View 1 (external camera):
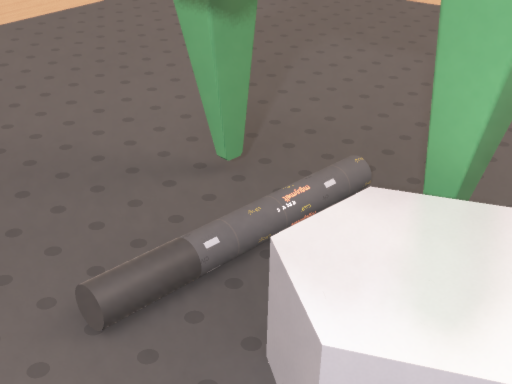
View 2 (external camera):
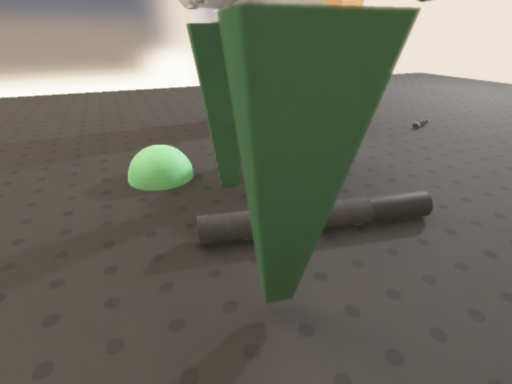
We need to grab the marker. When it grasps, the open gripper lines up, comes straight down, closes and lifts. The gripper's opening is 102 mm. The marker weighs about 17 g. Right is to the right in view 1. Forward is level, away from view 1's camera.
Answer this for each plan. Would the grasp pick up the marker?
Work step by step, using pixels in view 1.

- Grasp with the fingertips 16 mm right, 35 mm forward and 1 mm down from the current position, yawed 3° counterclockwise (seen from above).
Open fingertips: [265, 132] and [446, 197]
Their height above the table: 5 mm
Way in: clear.
Between the pads: nothing. They close 5 mm to the side of it.
Answer: No.
